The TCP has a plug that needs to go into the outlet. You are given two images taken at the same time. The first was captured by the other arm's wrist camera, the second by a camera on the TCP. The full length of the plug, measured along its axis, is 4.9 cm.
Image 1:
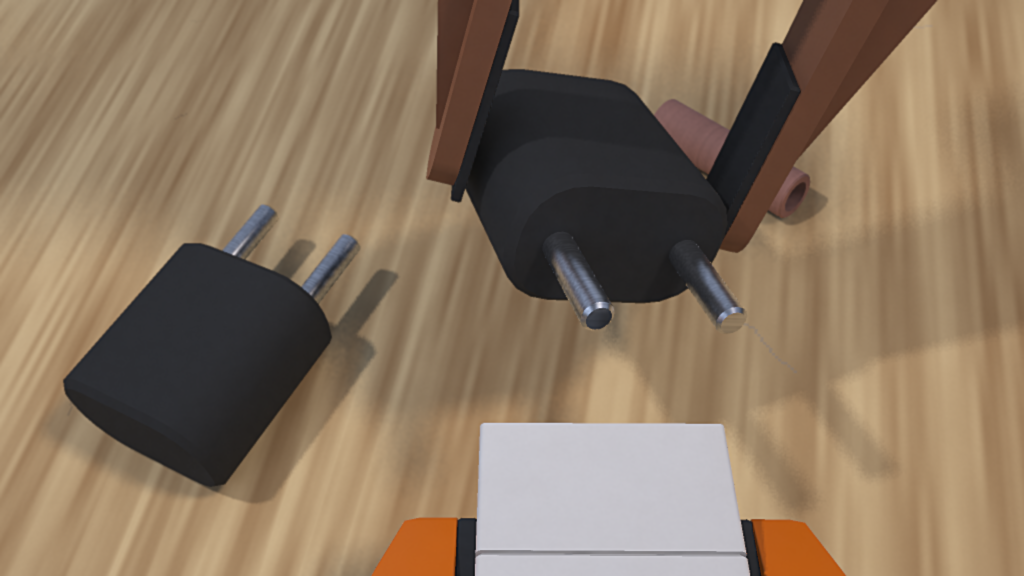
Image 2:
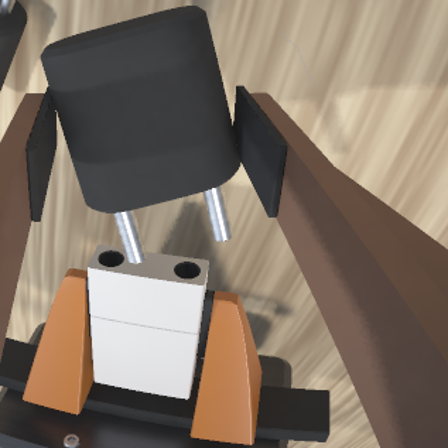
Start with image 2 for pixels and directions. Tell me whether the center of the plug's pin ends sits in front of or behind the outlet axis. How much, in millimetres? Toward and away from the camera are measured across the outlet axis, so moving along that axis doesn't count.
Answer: 10 mm in front
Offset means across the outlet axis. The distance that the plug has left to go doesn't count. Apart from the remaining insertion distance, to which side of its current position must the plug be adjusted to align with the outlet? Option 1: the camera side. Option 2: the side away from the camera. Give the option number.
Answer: 2
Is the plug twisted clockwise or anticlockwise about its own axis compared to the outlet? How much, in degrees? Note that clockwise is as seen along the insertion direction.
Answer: 16 degrees anticlockwise
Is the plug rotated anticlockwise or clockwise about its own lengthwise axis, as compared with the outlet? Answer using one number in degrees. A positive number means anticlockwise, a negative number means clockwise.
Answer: 16
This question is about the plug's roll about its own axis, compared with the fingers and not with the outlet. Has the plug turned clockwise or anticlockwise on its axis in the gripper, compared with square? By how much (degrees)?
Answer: 1 degree clockwise
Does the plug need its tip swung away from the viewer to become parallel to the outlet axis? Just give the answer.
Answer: Yes
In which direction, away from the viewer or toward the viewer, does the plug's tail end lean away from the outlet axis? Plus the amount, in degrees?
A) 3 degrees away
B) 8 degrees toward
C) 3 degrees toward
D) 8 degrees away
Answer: D
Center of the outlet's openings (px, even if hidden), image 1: (600, 448)
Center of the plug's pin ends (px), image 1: (667, 320)
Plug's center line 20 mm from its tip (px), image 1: (611, 231)
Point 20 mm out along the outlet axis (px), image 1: (591, 329)
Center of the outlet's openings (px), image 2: (148, 264)
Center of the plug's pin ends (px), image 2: (180, 248)
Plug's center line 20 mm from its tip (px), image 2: (158, 166)
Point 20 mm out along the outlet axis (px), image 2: (150, 197)
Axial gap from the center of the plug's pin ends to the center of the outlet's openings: 13 mm
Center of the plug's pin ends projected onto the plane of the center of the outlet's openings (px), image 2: (177, 292)
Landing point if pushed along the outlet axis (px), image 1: (679, 404)
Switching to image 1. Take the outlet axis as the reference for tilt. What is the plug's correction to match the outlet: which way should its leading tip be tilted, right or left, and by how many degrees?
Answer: Left, 17 degrees
